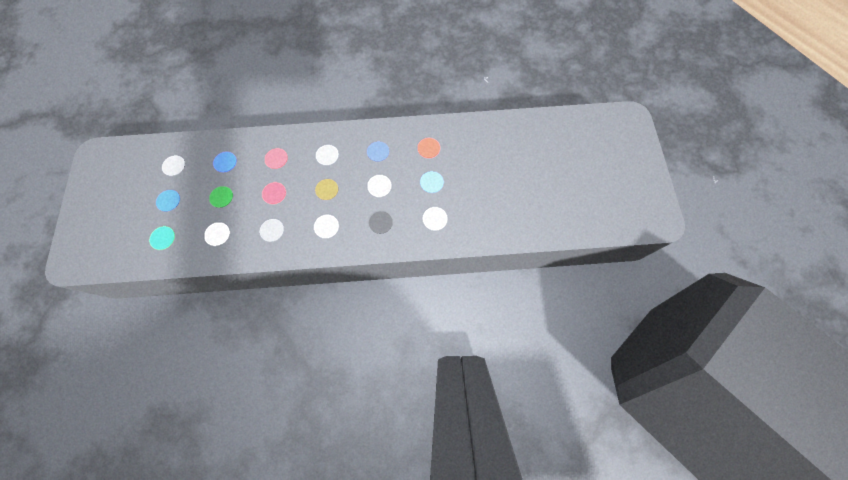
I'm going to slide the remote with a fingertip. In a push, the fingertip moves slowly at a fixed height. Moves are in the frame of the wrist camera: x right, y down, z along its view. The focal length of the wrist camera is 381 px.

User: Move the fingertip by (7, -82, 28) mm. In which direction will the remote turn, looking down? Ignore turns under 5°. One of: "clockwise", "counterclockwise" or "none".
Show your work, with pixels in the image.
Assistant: The push goes from (460, 363) to (473, 117).
In the image, it goes mostly up.
The center of mass is at (371, 200). Projected to the push's height, it's at (373, 206).
The push's line passes right of the center of mass.
Pushing up, right of the center of mass, turns it counterclockwise.
Answer: counterclockwise

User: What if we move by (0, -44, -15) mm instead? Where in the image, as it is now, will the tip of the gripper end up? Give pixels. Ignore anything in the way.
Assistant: (466, 211)

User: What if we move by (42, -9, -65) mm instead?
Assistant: (839, 457)
